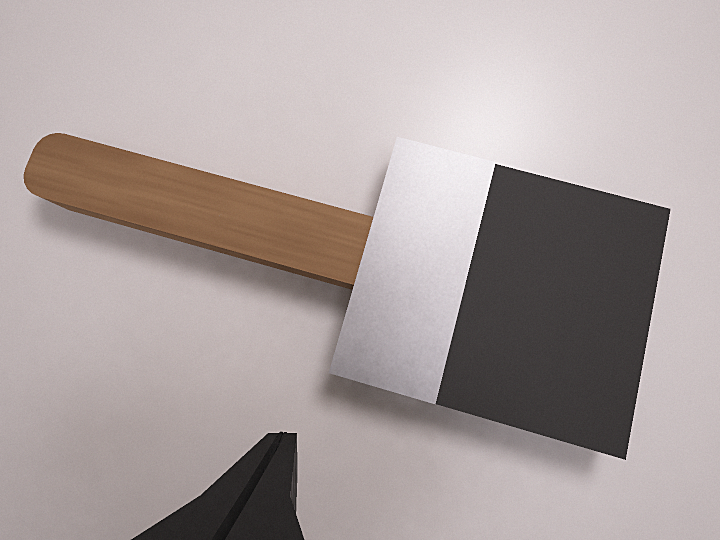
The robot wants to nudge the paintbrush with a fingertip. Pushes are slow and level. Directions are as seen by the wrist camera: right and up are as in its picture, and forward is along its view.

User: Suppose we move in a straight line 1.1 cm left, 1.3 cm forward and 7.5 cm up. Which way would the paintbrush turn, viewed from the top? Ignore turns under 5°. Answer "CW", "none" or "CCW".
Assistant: CW
